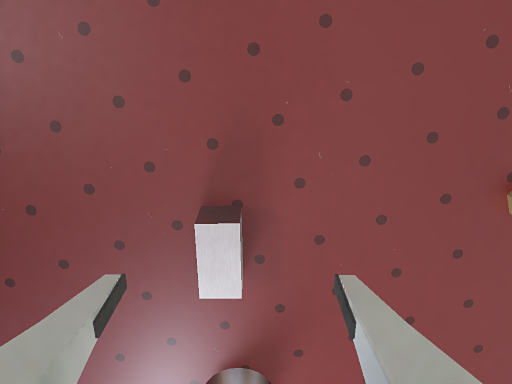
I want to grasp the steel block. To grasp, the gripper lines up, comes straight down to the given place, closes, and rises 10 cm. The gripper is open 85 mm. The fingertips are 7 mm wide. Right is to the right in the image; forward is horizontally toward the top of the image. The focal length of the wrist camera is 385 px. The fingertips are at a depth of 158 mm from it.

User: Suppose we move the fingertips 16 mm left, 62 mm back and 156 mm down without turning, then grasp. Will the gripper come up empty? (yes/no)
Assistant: no

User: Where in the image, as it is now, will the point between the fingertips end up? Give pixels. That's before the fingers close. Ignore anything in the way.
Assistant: (224, 243)

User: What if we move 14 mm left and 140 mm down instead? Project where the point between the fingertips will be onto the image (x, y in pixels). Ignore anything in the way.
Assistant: (222, 178)

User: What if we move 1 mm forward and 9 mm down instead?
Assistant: (231, 268)

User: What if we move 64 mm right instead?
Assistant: (385, 280)

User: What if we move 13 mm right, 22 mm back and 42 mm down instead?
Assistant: (260, 273)

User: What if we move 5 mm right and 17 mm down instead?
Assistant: (243, 259)

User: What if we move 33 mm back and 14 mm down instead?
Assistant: (233, 323)

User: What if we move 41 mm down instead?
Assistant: (235, 236)

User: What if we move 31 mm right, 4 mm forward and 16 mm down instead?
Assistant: (301, 253)
